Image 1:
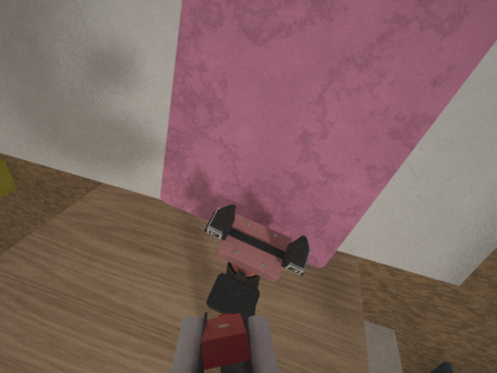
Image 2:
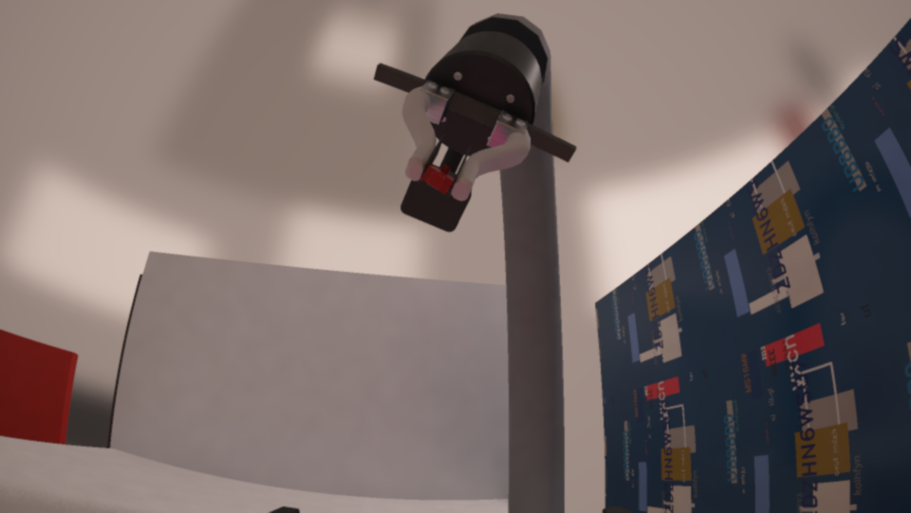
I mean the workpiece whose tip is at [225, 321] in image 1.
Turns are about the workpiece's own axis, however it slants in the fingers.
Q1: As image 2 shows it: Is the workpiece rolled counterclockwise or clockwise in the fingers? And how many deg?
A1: 9 degrees clockwise
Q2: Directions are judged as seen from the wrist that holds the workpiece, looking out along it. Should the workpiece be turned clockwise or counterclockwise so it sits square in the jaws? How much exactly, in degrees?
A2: 9 degrees clockwise
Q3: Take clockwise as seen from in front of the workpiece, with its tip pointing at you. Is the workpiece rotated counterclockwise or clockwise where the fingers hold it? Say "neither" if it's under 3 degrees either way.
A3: clockwise
